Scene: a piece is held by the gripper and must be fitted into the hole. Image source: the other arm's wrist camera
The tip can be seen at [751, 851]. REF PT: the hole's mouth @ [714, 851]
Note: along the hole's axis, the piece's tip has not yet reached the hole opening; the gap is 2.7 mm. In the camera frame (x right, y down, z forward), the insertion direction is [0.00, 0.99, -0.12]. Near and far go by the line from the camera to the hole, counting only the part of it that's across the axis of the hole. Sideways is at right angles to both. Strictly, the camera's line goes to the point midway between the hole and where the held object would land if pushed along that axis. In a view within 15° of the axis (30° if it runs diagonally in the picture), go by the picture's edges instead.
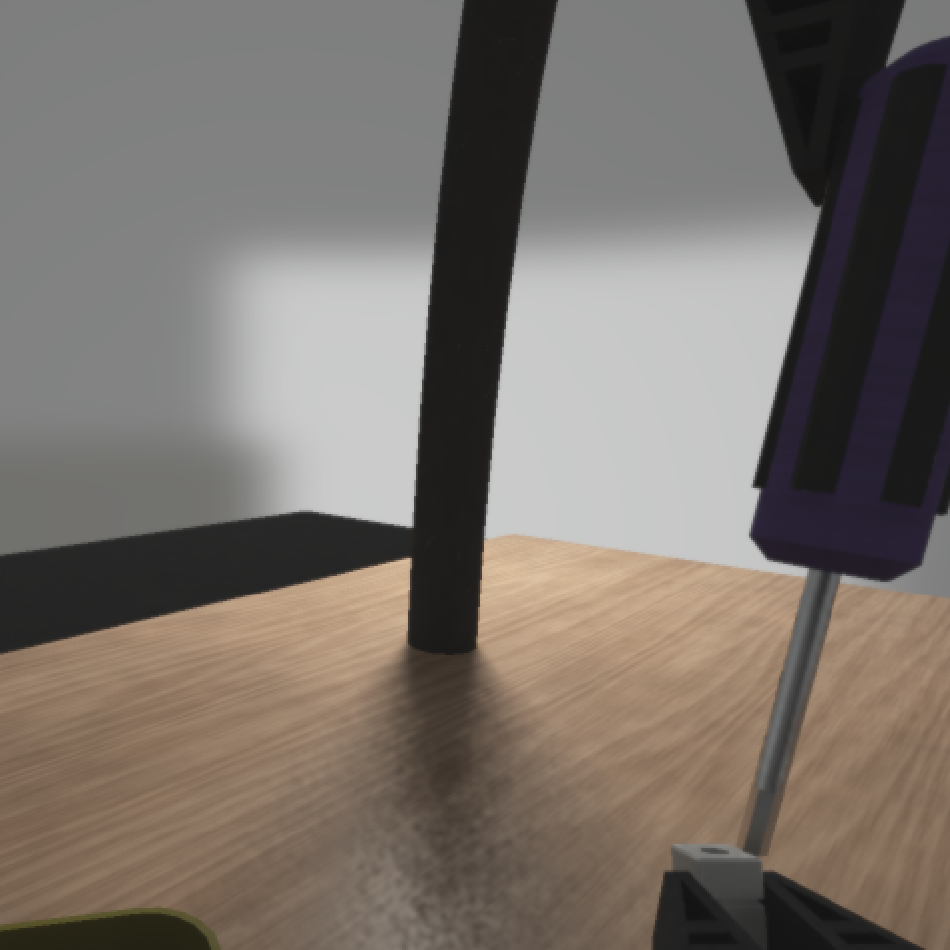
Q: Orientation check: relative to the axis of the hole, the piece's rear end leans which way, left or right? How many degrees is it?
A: Right, 15.3°
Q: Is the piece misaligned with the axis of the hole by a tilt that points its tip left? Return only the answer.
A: Yes
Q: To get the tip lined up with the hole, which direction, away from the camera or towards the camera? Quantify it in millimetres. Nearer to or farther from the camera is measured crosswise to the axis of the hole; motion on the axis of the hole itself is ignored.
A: Away, 9.6 mm
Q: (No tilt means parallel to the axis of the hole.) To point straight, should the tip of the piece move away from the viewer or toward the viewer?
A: toward
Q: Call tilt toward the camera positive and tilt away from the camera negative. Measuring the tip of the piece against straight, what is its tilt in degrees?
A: -7.2°
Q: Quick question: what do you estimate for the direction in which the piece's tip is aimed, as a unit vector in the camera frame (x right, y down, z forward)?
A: [-0.17, 0.98, 0.12]
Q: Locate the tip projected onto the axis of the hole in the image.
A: [713, 834]
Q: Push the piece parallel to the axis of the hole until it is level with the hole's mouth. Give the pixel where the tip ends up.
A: [752, 870]
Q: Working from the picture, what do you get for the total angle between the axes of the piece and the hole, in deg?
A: 16.9°
